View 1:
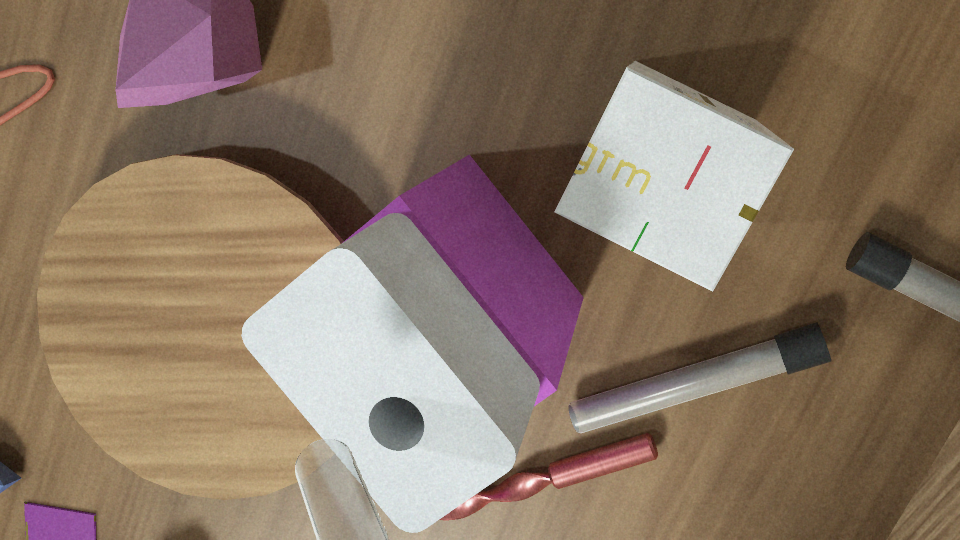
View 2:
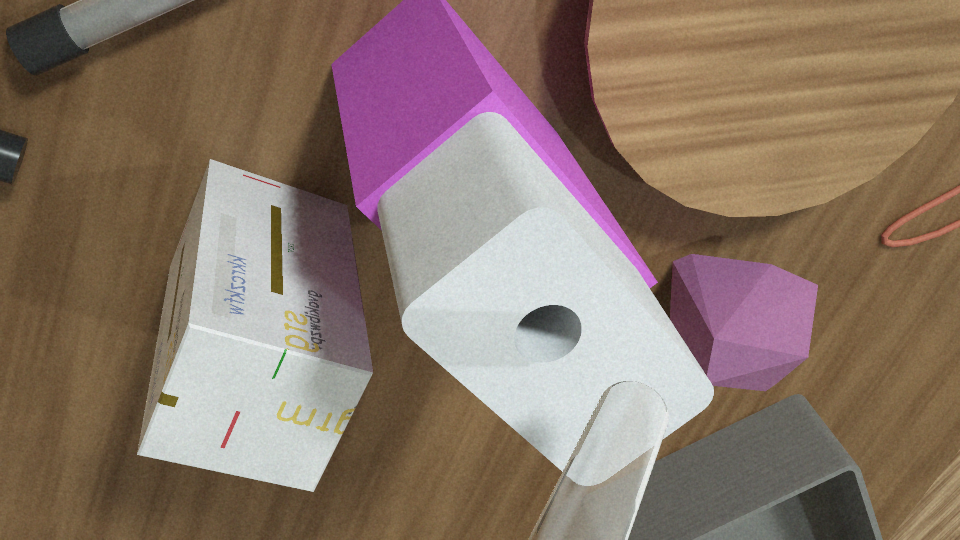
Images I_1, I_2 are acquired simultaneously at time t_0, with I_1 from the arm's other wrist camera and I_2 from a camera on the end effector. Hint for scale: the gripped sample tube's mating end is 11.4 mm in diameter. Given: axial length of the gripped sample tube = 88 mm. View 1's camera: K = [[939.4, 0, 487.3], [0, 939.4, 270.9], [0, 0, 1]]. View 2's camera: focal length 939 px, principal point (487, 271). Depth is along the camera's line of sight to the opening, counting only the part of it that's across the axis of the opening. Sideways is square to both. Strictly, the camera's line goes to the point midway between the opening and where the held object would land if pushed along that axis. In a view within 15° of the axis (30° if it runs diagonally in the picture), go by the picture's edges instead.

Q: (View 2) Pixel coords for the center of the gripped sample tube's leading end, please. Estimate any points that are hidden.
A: (634, 410)

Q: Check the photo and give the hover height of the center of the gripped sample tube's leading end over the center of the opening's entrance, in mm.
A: 22.1 mm

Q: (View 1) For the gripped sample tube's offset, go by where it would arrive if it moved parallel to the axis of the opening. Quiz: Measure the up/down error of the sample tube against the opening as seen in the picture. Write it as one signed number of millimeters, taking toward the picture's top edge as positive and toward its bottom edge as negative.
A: +0.7 mm

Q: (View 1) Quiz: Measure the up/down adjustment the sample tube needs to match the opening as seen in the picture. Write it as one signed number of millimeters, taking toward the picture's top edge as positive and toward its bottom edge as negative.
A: -0.7 mm

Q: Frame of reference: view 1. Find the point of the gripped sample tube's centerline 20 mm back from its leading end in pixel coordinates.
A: (347, 524)

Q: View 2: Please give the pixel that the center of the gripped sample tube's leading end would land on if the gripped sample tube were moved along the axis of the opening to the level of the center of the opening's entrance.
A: (593, 332)

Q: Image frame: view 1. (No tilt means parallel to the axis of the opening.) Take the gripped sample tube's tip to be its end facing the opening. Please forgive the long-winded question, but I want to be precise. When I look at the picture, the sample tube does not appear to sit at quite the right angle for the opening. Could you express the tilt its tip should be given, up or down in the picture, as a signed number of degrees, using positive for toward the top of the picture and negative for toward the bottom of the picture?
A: -9°

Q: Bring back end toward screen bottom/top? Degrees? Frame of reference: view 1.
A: Toward screen top, 9°

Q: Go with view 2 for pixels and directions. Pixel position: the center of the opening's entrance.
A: (548, 334)

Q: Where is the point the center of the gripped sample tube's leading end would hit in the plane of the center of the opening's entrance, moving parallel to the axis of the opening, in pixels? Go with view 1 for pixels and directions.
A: (358, 418)

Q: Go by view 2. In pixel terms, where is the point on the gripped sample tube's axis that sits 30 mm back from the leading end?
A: (589, 515)

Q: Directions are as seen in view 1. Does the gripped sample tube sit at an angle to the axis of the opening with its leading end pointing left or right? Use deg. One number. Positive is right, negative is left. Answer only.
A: -31

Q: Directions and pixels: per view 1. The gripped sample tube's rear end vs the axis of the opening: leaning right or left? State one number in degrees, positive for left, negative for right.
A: -31

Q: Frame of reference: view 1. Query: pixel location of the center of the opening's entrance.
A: (396, 424)

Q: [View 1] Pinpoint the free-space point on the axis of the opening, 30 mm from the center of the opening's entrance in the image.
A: (353, 487)

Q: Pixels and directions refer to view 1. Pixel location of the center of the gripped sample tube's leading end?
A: (323, 461)

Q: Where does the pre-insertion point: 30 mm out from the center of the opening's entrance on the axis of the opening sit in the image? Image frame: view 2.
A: (597, 445)

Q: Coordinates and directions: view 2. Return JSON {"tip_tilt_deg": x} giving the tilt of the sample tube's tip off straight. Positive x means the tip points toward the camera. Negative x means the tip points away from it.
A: {"tip_tilt_deg": -23}

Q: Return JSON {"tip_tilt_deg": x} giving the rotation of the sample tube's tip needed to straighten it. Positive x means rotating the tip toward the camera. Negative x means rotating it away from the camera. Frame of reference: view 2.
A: {"tip_tilt_deg": 23}
